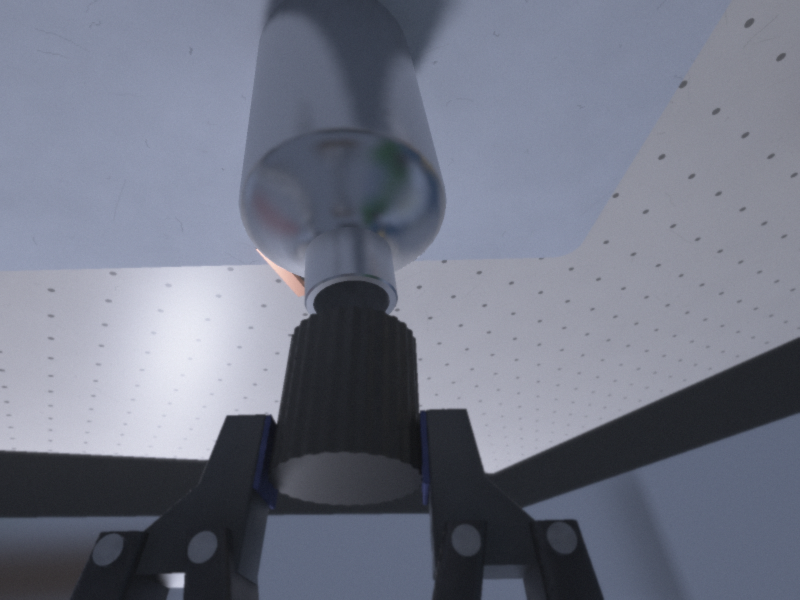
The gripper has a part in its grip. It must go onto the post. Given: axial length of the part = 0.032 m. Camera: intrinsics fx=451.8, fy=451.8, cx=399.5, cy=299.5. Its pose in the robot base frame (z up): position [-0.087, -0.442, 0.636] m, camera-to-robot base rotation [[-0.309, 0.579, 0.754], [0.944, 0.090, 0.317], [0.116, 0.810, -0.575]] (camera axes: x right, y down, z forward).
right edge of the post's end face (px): (396, 300)
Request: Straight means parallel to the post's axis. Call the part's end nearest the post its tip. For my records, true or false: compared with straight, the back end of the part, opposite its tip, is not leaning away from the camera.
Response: True
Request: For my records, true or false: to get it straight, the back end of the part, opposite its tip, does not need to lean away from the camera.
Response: False
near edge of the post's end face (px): (350, 276)
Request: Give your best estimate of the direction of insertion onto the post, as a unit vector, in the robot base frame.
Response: [0.00, 0.00, -1.00]
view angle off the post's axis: 55°
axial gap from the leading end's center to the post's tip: 12.1 mm
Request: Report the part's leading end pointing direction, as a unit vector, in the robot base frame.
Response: [0.05, 0.12, -0.99]
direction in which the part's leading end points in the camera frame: [-0.02, -0.76, 0.65]
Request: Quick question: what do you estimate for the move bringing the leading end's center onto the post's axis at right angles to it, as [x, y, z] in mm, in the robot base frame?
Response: [-0.1, 0.1, 0.0]
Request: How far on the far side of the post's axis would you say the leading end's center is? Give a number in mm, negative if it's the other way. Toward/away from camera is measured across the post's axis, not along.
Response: +0.1
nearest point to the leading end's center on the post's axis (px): (354, 345)
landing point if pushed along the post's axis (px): (351, 304)
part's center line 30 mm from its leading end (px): (347, 472)
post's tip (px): (351, 303)
